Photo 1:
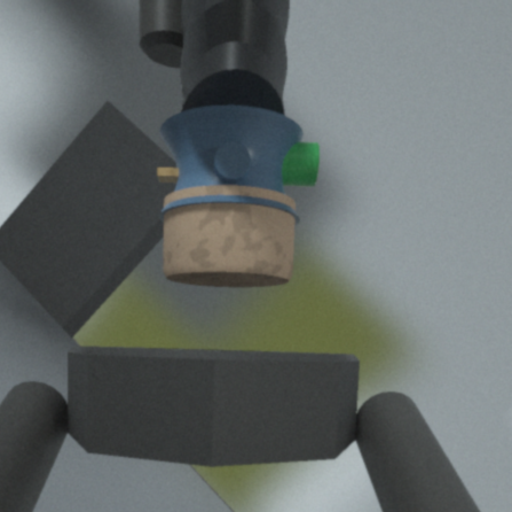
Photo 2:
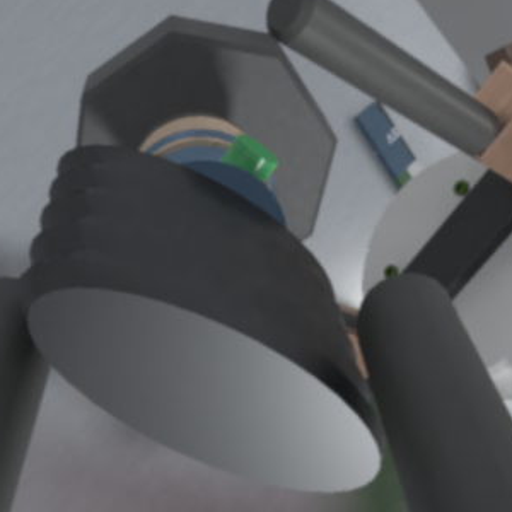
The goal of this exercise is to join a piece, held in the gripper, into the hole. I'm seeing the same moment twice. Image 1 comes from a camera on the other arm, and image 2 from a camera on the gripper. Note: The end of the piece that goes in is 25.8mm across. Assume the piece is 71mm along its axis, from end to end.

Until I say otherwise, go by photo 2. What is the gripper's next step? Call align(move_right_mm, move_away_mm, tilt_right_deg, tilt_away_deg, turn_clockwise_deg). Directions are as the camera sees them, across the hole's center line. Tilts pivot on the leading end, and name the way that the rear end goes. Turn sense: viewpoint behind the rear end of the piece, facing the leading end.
align(-0.3, 3.9, 0, 0, 0)

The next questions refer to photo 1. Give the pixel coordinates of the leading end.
[227, 280]

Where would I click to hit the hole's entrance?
[209, 349]

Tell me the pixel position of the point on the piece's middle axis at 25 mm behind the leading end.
[231, 149]

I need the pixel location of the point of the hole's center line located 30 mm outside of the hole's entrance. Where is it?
[213, 192]

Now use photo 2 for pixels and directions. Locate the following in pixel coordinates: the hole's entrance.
[196, 173]

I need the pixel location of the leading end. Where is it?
[198, 179]

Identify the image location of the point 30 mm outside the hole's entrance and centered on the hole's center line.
[201, 233]

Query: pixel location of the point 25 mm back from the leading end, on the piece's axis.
[202, 234]

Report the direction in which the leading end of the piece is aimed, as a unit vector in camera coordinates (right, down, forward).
[-0.05, -0.50, 0.87]

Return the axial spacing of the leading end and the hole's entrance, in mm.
14 mm

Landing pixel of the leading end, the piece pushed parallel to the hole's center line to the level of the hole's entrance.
[196, 155]

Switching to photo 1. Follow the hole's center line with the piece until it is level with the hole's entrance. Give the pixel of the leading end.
[225, 350]
